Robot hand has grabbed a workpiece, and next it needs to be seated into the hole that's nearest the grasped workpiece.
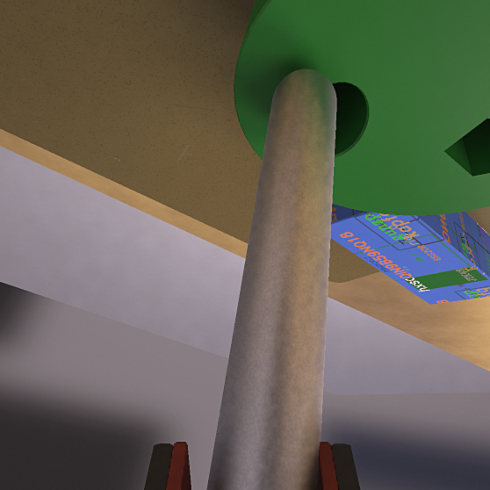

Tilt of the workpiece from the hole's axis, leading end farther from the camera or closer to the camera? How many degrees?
8° closer
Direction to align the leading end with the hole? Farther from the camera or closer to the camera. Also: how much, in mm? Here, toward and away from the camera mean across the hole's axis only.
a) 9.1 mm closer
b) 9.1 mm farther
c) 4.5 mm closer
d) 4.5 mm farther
b
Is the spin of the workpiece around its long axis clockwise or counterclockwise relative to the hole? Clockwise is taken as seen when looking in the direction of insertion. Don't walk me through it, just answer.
Counterclockwise
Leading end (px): [303, 108]
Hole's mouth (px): [333, 124]
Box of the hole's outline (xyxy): [301, 83, 366, 157]
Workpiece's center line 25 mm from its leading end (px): [295, 185]
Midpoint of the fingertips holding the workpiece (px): [252, 483]
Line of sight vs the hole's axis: 45°
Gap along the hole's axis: 3.4 mm
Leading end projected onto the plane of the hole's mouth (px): [304, 100]
